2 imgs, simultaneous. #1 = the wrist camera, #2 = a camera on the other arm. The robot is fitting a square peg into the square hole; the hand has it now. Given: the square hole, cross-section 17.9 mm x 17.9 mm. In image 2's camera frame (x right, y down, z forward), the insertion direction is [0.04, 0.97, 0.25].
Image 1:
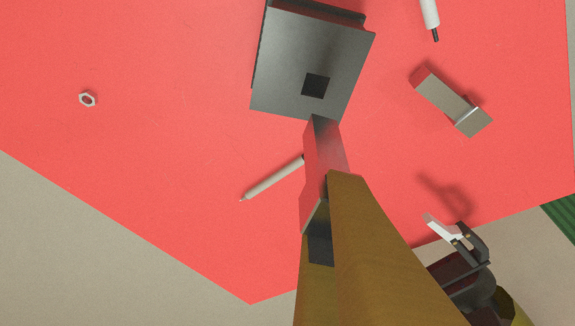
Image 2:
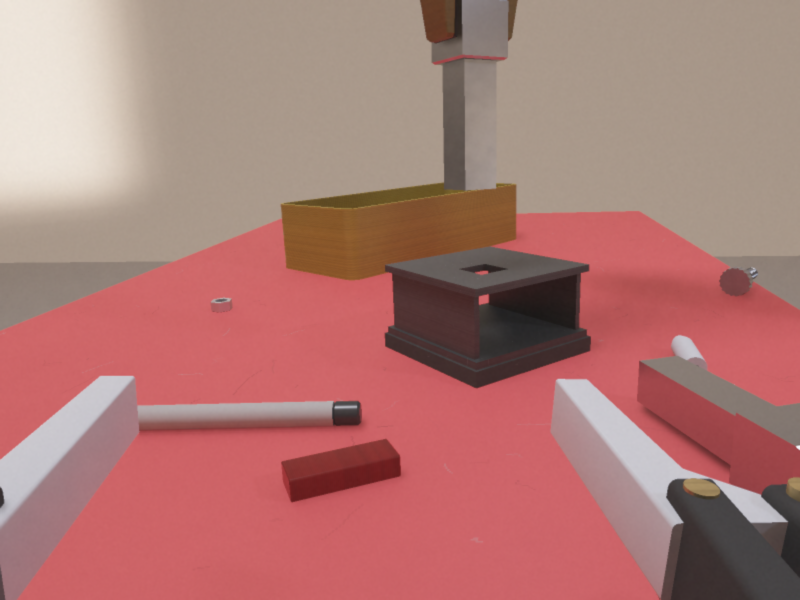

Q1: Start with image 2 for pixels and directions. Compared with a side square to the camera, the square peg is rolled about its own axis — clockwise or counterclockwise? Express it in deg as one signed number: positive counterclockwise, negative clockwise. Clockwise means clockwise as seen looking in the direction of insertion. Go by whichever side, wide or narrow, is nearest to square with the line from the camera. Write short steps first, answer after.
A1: Across its tip, its midline runs from (454, 189) to (484, 187)
Square to the camera, that would run from (451, 189) to (488, 188)
So it's rolled about 36° counterclockwise
Answer: 36
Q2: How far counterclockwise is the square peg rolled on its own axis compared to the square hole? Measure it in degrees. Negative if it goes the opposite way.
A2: -5
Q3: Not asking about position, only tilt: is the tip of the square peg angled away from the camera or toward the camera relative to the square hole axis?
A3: toward
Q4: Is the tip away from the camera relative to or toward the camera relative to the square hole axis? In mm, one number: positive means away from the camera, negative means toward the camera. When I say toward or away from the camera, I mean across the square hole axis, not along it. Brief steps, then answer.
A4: Image 2: tip at (469, 188), square hole at (483, 269)
Image 1: tip at (319, 128), square hole at (315, 86)
Let g be the gap along the axis, d the offset away from image 2's camera, and s the offset to the right in image 2
s ≈ -6.1 mm
In image 2 it looks 37.8 mm out along the axis: 0.98 g + 0.21 d = 37.8
In image 1 it looks 26.6 mm out along the axis: 0.45 g - 0.83 d - 0.34 s = 26.6
Solving: g = 40.2 mm, d = -7.7 mm
Answer: -7.7
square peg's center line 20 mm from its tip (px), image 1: (322, 145)
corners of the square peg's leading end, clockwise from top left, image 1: (311, 113), (336, 120), (326, 142), (302, 135)
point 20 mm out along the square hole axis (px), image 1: (317, 99)
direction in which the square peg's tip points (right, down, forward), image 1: [0.00, -0.61, 0.79]
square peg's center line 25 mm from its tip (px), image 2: (469, 134)
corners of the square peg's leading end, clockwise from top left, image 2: (444, 189), (474, 187), (496, 188), (465, 190)
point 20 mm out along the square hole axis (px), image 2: (483, 229)
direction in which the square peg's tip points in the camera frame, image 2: [0.03, 0.98, 0.22]
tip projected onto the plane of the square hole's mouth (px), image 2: (470, 272)
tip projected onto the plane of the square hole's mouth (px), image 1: (314, 98)
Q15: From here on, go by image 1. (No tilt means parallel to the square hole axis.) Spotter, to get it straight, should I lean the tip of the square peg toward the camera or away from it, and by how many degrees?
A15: Toward the camera, 2°
